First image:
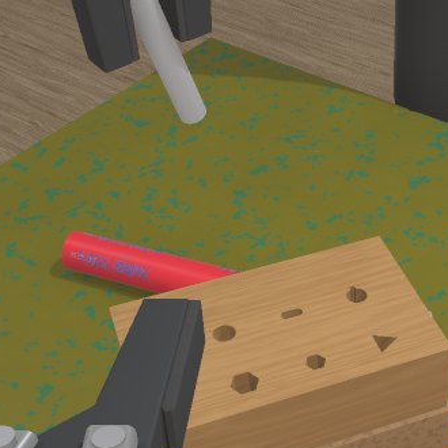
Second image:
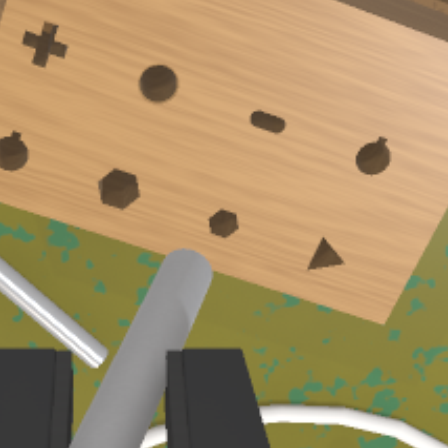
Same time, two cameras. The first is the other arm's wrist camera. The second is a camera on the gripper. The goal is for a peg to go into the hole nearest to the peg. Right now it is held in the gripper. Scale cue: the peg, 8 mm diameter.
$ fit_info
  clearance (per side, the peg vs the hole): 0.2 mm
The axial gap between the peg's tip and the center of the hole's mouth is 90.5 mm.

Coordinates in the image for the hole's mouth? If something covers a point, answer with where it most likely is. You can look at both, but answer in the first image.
(223, 332)
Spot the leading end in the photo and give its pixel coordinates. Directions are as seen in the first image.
(193, 114)
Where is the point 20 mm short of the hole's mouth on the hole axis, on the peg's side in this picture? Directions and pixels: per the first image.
(217, 292)
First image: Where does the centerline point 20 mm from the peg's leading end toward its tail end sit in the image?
(169, 62)
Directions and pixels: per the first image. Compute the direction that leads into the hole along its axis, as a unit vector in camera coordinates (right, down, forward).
[0.01, 0.70, 0.71]
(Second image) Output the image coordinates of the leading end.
(187, 270)
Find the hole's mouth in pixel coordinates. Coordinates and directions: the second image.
(158, 84)
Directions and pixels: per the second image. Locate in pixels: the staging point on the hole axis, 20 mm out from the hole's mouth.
(161, 115)
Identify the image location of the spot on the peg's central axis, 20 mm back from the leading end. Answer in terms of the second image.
(155, 338)
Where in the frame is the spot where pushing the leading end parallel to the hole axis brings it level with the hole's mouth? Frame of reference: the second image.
(165, 82)
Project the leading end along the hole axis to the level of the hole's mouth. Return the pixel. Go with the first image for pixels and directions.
(226, 329)
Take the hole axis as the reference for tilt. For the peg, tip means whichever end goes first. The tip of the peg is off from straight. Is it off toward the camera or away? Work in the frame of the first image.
away
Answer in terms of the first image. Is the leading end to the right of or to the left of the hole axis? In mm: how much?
1 mm right
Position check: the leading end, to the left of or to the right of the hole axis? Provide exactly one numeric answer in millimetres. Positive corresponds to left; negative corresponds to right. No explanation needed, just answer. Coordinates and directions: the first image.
-1
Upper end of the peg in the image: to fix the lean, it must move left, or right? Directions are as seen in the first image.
right
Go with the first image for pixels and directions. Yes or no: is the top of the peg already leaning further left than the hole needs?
yes
